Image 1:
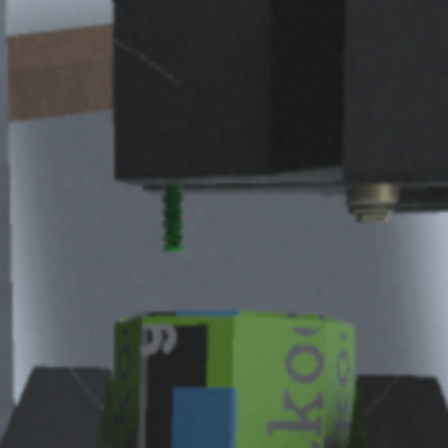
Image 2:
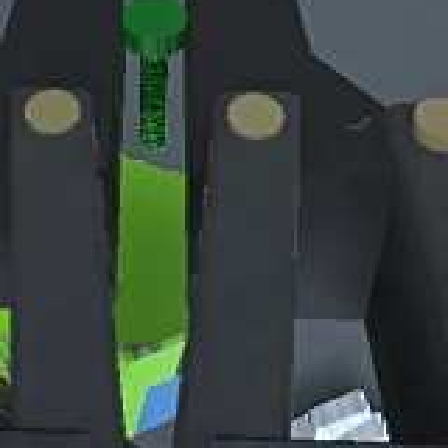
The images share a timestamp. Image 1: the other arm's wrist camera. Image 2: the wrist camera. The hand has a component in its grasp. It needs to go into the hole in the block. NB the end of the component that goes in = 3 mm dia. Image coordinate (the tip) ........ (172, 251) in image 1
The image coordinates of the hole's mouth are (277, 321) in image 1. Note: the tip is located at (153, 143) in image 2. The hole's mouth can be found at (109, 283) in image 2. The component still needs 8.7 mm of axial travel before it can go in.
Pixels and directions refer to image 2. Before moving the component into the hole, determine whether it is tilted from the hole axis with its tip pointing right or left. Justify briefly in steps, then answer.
Tip at (153, 143)
10 mm back along its center line: (153, 82)
If it were straight, that would be at (166, 83)
The difference has a component of 12.3 px left
At about 9.15 px/mm, that's 12.3 / 9.15 = 1.3 mm
Its tail end leans asin(1.3 / 10) = 7° that way, so its tip points right
Answer: Right

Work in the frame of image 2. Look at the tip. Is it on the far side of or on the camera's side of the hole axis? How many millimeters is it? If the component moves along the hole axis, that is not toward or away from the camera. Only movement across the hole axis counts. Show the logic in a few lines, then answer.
Image 2: tip at (153, 143), hole at (109, 283)
Image 1: tip at (172, 251), hole at (277, 321)
Let g be the gap along the axis, d the offset away from image 2's camera, and s the offset to the right in image 2
s ≈ 1.5 mm
In image 2 it looks 16.2 mm out along the axis: 0.56 g + 0.83 d - 0.01 s = 16.2
In image 1 it looks 8.3 mm out along the axis: 1.0 g - 0.02 d - 0.08 s = 8.3
Solving: g = 8.7 mm, d = 13.7 mm
Answer: 13.7 mm to the far side

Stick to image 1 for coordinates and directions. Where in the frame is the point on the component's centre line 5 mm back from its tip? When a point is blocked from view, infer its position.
(172, 209)

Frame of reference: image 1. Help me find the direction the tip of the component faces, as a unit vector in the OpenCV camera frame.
[0.00, 0.99, 0.12]

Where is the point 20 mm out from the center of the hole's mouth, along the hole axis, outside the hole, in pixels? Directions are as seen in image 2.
(133, 169)

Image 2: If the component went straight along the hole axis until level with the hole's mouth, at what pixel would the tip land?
(142, 189)

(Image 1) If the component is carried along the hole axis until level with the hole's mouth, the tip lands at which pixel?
(170, 322)

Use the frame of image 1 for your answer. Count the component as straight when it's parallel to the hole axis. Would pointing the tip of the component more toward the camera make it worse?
No
